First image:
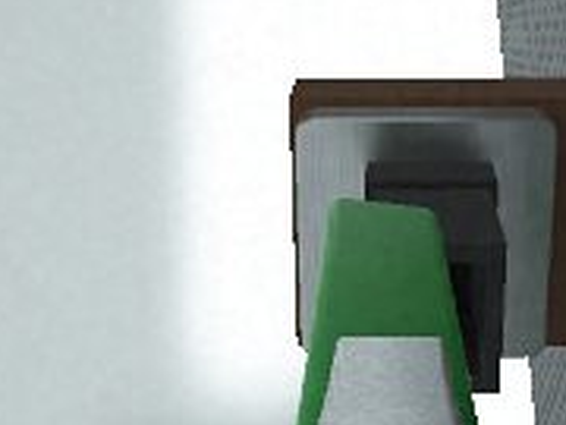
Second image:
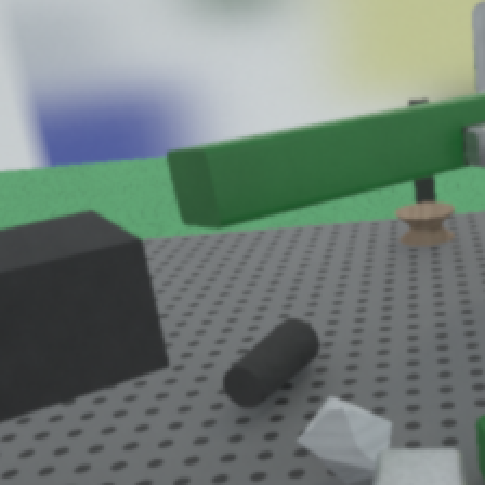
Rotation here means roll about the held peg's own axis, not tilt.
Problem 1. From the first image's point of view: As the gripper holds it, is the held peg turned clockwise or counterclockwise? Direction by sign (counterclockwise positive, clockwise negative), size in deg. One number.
-7
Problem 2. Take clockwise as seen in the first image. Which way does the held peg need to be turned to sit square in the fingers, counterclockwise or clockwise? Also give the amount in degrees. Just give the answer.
counterclockwise, 7°
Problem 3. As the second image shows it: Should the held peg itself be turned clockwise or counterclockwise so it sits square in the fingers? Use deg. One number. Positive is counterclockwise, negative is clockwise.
-7
